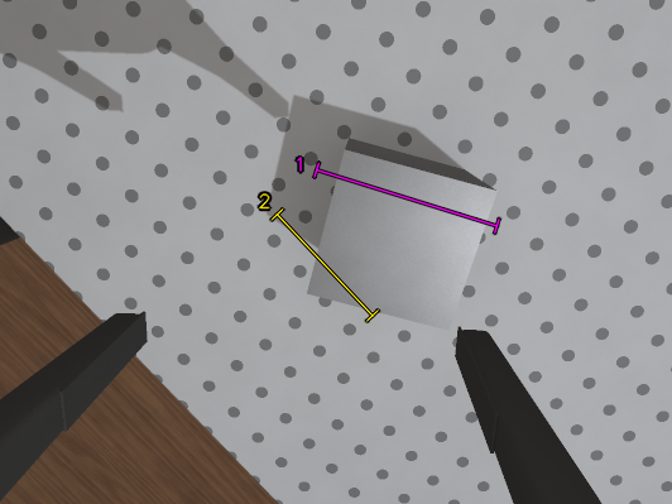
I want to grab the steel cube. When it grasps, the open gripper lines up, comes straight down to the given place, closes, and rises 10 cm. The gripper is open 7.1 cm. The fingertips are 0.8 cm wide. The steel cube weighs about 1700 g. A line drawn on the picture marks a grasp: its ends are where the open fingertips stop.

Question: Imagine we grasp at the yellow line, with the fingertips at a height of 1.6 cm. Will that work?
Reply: No.
